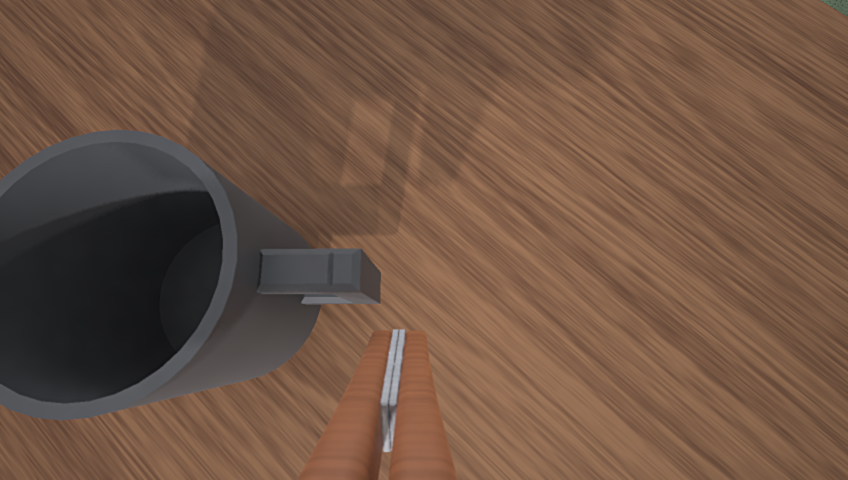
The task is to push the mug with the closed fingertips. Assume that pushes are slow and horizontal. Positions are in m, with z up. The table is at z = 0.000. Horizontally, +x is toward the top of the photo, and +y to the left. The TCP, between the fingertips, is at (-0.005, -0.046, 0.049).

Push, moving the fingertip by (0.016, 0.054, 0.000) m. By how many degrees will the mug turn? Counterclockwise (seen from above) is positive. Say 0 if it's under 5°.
0

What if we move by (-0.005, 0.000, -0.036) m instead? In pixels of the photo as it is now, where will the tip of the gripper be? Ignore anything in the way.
(407, 360)

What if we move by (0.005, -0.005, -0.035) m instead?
(420, 333)

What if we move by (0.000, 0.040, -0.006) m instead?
(273, 348)

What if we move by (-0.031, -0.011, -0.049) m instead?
(436, 425)

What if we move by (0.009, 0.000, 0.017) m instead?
(394, 313)

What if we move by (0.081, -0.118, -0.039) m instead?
(685, 151)

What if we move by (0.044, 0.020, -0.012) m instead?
(346, 218)

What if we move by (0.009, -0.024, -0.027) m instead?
(471, 321)
